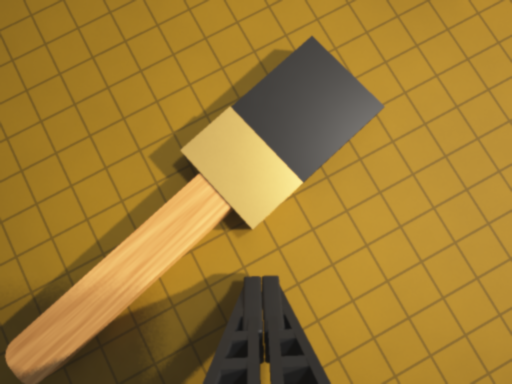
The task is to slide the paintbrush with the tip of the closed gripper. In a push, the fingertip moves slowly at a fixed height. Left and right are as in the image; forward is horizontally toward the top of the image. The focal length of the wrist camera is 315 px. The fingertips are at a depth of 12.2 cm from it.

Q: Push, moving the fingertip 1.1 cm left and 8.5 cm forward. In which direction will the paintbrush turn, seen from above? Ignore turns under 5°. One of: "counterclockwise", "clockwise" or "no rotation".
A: counterclockwise

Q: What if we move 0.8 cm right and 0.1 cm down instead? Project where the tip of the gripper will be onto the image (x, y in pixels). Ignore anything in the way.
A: (283, 290)

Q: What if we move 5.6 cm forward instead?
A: (261, 149)
